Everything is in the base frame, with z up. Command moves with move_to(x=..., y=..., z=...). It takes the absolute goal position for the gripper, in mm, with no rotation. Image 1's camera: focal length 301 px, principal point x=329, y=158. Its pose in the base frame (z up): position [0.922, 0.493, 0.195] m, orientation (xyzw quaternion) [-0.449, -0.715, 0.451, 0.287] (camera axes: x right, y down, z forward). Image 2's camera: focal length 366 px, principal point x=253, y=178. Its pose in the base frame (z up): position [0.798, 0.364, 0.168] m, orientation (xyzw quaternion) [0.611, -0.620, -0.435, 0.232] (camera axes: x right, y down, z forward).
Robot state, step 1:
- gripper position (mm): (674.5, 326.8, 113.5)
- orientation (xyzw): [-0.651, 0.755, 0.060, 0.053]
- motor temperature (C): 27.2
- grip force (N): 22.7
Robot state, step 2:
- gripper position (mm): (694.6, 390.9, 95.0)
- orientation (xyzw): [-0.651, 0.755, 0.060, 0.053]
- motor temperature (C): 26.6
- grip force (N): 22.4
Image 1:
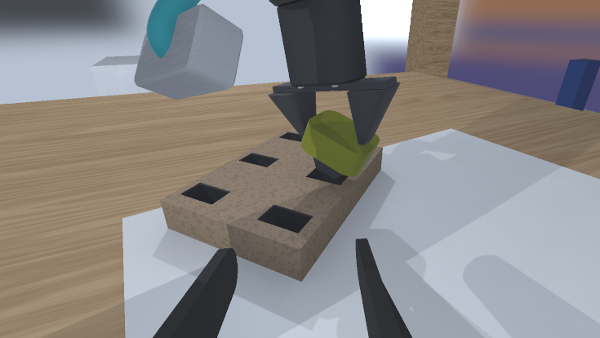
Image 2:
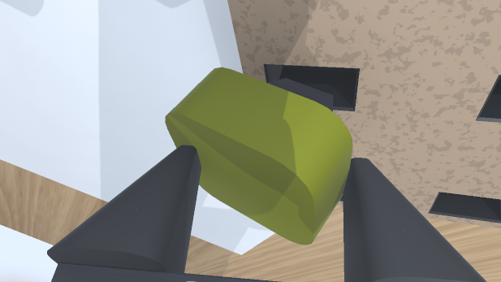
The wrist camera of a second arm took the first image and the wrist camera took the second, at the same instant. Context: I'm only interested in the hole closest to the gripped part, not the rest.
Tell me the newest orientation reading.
[-0.651, 0.755, 0.060, 0.053]
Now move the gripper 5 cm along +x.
move_to(x=744.6, y=390.9, z=95.0)
